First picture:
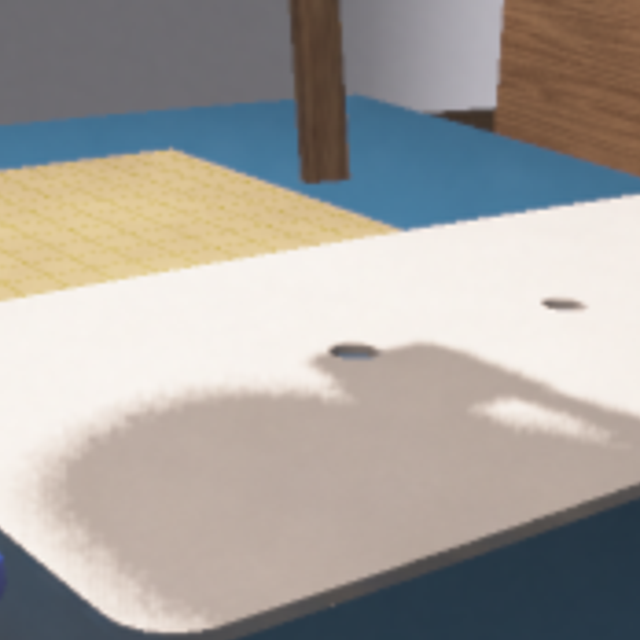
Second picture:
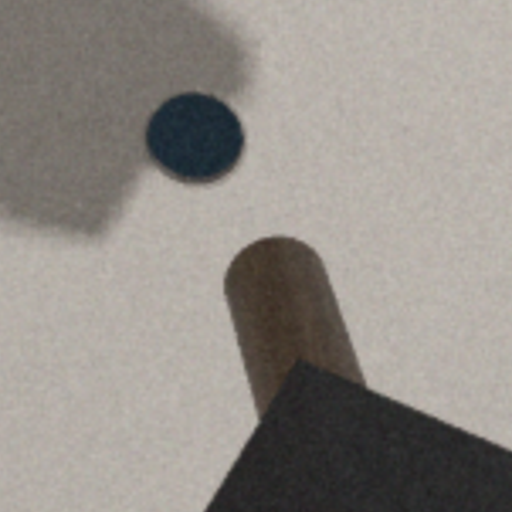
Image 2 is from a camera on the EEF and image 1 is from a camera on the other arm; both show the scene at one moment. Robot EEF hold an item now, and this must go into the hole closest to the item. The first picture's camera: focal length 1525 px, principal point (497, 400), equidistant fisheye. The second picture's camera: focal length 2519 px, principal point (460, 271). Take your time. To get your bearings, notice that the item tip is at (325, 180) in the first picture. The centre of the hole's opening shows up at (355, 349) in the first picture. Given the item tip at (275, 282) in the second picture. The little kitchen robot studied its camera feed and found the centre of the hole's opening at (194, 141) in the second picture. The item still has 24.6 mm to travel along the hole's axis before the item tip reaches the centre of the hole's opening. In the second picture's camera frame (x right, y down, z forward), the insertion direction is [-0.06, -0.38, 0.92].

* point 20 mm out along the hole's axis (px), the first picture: (360, 218)
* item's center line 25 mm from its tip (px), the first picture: (314, 8)
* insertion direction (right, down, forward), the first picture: [-0.07, 0.93, 0.35]
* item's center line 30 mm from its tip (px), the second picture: (345, 506)
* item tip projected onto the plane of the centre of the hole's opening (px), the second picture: (276, 162)
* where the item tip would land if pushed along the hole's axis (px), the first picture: (319, 339)
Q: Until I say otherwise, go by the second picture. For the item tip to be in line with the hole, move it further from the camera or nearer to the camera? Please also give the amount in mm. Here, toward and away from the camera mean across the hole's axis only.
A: nearer, 1 mm
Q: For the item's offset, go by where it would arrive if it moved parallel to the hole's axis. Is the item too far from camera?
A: Yes
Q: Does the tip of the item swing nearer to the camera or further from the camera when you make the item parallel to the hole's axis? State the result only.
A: further
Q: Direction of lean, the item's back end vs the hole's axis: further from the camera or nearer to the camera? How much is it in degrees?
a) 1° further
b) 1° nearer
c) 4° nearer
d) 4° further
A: d
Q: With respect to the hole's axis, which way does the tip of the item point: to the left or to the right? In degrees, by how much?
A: left, 8°
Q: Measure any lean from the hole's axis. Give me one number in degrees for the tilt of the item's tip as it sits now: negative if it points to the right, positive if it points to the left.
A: +8°
